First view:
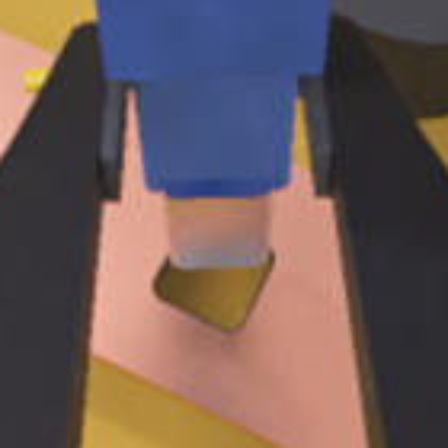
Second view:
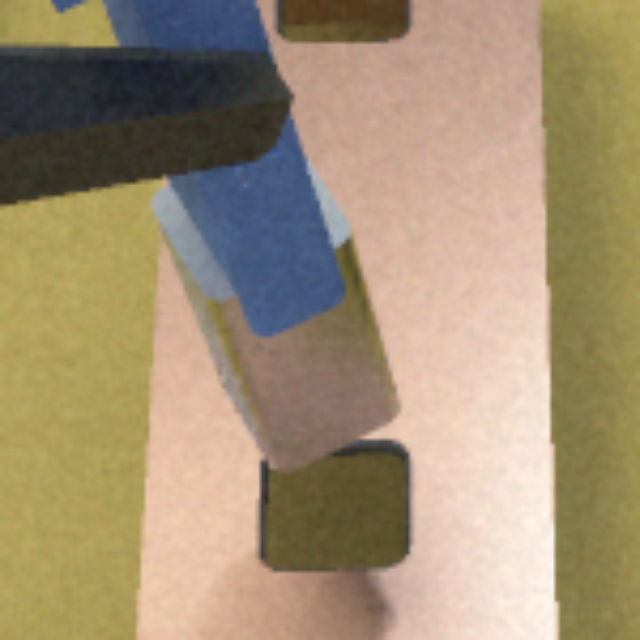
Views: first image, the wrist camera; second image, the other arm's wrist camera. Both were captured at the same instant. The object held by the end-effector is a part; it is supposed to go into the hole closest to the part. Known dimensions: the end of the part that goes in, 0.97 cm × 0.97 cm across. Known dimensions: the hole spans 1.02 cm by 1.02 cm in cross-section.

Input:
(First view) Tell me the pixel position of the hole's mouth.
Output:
x=214, y=272
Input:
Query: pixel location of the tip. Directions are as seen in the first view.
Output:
x=218, y=221
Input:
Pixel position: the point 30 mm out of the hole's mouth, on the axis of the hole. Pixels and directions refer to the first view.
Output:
x=229, y=147
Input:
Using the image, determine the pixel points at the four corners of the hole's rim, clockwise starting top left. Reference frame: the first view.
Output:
x=192, y=213, x=276, y=252, x=236, y=333, x=150, y=292
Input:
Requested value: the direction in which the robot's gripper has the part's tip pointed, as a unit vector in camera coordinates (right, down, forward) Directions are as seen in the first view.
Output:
[0.01, 0.43, 0.90]
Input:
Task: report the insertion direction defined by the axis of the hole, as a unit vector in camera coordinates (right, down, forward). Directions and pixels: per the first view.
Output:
[-0.04, 0.48, 0.88]
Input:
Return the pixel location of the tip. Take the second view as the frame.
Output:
x=312, y=398
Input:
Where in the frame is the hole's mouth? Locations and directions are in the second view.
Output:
x=335, y=504
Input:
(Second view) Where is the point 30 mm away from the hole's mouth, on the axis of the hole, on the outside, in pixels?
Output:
x=277, y=248
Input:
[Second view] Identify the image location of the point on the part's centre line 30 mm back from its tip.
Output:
x=205, y=85
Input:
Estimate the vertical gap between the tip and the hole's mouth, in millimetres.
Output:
13.5 mm
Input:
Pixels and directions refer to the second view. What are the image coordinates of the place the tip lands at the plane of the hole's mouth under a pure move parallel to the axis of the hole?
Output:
x=335, y=502
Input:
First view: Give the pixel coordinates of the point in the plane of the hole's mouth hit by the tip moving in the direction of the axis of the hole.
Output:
x=212, y=271
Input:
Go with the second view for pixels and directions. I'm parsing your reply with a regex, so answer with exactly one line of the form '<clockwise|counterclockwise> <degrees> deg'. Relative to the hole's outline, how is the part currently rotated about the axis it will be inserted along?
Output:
counterclockwise 27 deg
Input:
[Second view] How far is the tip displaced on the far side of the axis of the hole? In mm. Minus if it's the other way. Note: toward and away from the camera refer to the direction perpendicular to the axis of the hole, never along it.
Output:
0.2
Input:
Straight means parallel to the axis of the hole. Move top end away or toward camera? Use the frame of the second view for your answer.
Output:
toward
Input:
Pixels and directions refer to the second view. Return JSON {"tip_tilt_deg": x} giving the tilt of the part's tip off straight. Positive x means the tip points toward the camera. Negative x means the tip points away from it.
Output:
{"tip_tilt_deg": 2}
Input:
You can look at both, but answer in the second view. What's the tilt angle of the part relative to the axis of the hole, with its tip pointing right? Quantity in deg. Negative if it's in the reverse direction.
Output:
4
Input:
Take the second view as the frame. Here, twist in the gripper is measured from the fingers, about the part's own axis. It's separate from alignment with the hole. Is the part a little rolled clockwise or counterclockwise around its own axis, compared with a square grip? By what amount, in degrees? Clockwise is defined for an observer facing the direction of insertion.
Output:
0°
